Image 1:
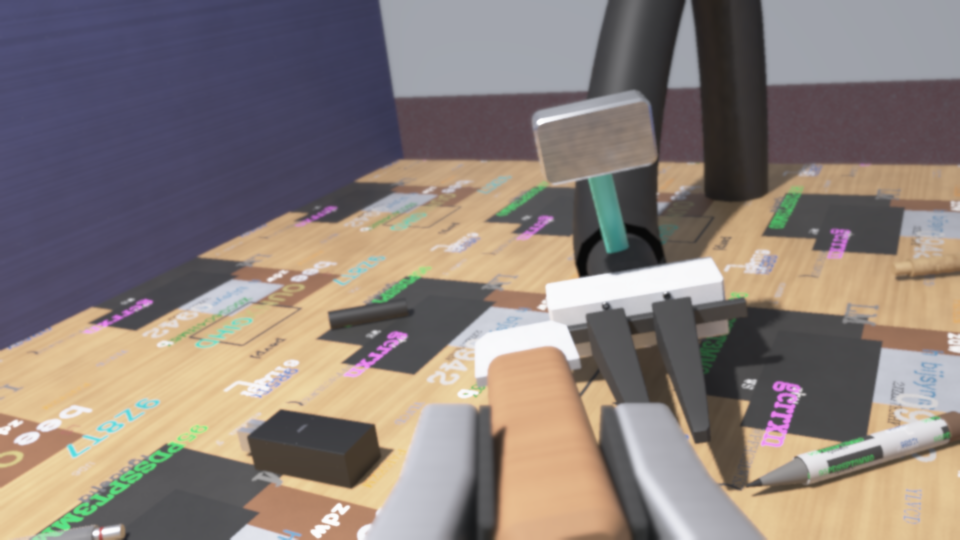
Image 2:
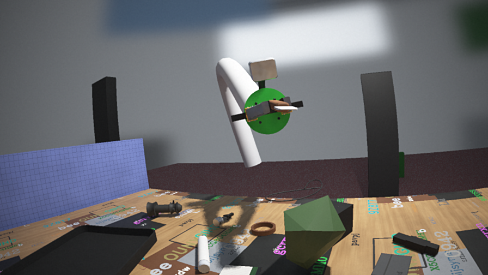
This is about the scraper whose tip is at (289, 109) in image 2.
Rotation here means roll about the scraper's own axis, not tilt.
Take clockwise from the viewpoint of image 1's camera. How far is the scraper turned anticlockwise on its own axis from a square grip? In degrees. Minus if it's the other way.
11
